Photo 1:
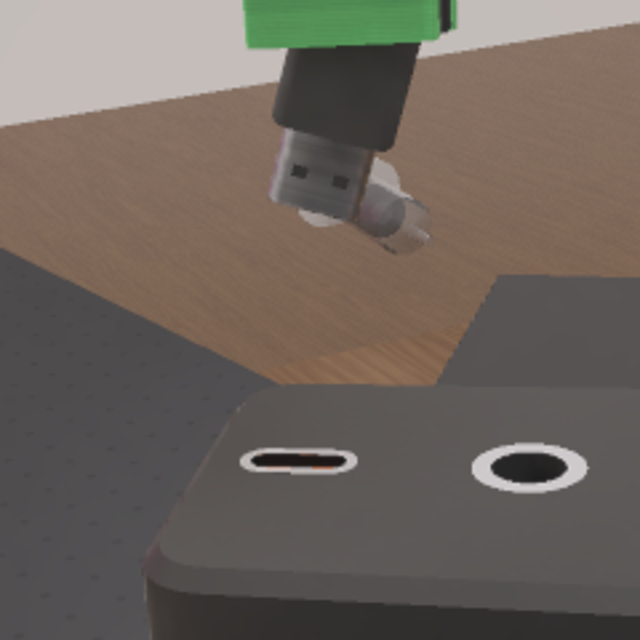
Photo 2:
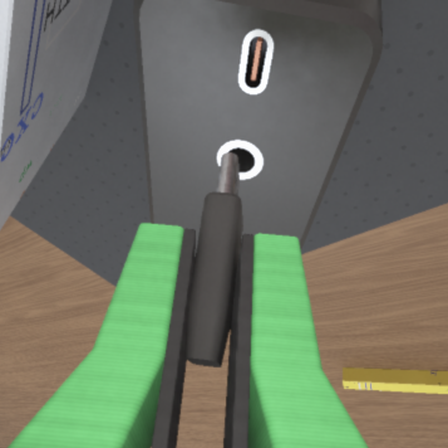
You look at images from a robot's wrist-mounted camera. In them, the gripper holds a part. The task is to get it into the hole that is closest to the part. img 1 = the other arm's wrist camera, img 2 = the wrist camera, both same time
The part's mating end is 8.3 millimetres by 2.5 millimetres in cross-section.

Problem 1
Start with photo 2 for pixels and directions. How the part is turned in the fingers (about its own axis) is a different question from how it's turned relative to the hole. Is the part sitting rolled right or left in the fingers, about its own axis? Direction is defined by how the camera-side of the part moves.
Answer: left

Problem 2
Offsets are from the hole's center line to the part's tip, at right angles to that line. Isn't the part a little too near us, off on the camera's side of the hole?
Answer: No

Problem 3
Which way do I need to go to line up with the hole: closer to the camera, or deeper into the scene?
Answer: Closer to the camera.

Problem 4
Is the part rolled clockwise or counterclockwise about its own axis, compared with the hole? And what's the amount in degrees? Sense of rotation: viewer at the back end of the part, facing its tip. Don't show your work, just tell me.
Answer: counterclockwise, 7°

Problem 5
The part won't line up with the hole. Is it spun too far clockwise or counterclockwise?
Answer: It's spun 7° too far counterclockwise.

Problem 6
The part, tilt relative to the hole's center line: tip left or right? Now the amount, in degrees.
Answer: left, 6°

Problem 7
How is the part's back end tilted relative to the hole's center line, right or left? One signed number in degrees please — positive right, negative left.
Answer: +6

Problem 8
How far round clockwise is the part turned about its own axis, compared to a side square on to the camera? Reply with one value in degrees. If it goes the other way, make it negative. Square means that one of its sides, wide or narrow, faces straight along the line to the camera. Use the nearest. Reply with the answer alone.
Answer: -8

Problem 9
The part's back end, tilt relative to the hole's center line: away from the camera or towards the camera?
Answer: away
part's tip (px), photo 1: [311, 209]
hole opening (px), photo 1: [298, 461]
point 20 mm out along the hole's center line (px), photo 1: [281, 253]
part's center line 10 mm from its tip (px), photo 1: [339, 101]
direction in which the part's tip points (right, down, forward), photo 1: [-0.23, 0.94, 0.23]
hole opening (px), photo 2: [255, 63]
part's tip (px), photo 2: [231, 167]
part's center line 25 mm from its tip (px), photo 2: [208, 330]
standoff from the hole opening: 23.9 mm
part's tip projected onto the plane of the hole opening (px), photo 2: [254, 80]
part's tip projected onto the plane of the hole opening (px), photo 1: [330, 461]

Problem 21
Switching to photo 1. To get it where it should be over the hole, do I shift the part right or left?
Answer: left

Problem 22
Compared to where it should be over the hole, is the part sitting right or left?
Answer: right
